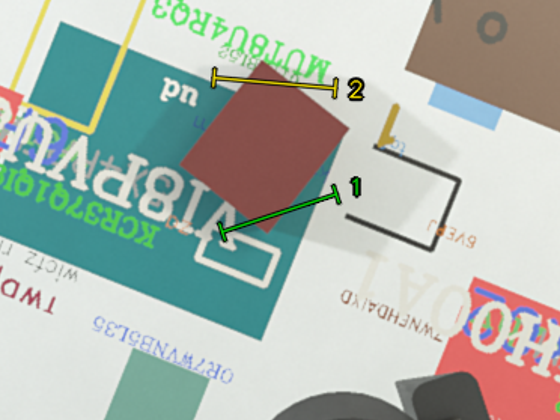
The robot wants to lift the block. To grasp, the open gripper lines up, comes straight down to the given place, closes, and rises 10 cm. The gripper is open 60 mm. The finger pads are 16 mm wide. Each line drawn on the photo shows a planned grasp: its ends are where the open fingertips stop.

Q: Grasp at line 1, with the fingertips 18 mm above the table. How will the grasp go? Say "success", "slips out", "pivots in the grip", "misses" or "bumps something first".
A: slips out
